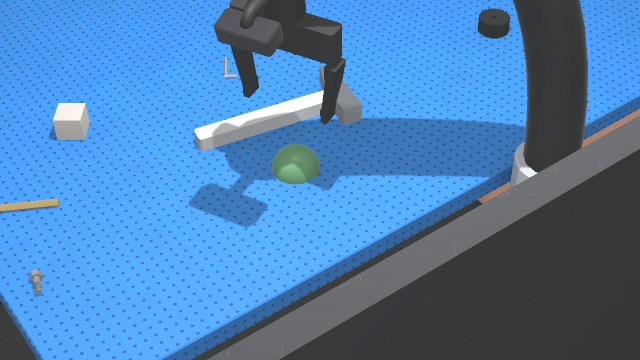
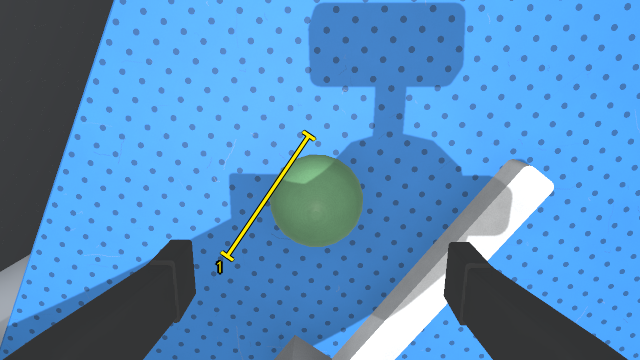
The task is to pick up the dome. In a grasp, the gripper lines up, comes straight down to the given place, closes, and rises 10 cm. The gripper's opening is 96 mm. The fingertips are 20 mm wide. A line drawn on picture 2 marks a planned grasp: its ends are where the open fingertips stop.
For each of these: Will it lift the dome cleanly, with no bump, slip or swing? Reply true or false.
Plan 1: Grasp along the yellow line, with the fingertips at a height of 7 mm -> false
